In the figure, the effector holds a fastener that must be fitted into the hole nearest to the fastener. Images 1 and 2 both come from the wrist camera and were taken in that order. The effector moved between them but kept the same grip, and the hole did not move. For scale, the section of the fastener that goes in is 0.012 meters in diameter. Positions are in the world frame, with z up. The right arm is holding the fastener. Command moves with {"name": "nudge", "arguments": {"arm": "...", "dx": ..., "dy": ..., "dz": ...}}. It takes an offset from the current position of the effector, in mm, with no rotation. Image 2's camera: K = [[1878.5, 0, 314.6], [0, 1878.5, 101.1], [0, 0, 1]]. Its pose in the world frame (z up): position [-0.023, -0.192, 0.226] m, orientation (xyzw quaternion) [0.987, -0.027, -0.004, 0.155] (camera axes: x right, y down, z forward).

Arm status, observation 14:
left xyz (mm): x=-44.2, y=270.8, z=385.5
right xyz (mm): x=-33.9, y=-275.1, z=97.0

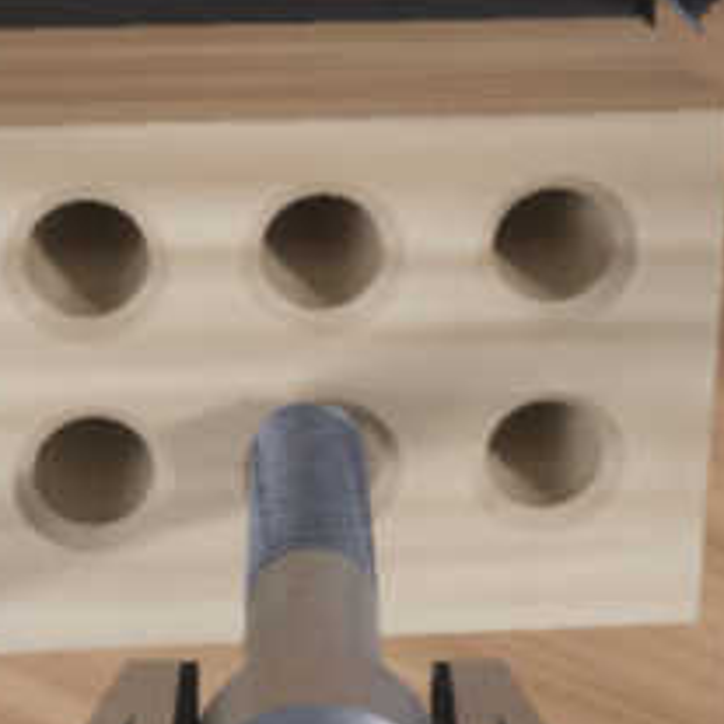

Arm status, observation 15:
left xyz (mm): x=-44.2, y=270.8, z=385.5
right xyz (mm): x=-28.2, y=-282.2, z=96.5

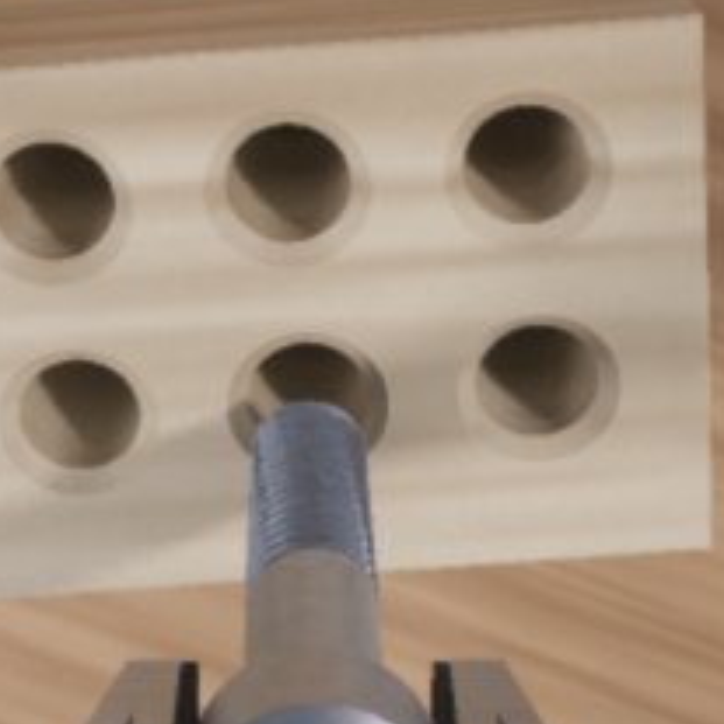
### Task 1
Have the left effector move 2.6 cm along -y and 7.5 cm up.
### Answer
{"name": "nudge", "arguments": {"arm": "left", "dx": 0.0, "dy": -26.0, "dz": 75.0}}

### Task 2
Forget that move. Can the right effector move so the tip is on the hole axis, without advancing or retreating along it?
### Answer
{"name": "nudge", "arguments": {"arm": "right", "dx": 0.1, "dy": 3.0, "dz": 0.0}}
